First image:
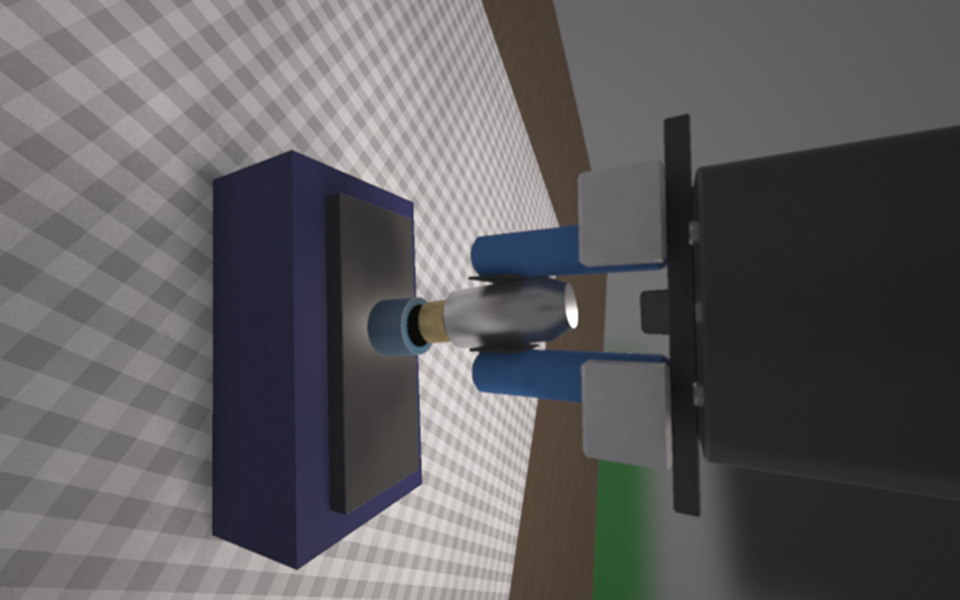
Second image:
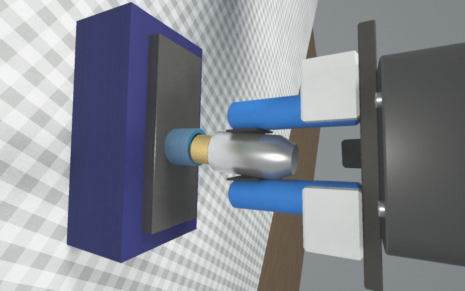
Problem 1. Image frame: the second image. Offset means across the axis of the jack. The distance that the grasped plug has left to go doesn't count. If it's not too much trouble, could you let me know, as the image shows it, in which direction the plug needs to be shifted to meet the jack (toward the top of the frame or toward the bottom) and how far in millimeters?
Toward the top of the frame, 0.8 mm
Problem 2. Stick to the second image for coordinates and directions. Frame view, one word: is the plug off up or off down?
down
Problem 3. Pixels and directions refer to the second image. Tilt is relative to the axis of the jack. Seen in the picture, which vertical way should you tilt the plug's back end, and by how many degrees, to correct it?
Up, 3.9°
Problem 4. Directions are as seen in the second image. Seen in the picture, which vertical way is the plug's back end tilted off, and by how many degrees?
Down, 3.9°
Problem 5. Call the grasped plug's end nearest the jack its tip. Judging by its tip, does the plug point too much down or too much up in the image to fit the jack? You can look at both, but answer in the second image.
up
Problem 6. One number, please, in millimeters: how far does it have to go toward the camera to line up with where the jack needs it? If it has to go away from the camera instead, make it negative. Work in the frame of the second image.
-3.4 mm
